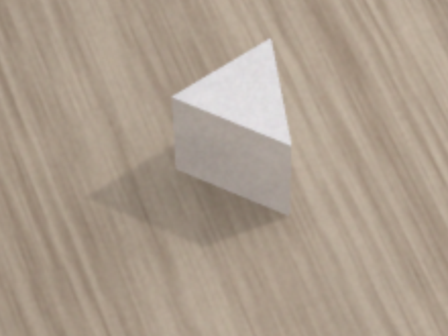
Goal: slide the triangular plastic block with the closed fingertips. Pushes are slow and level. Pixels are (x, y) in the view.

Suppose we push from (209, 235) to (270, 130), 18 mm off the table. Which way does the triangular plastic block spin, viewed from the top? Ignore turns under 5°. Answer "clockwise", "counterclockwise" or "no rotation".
counterclockwise

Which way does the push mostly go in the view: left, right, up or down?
up
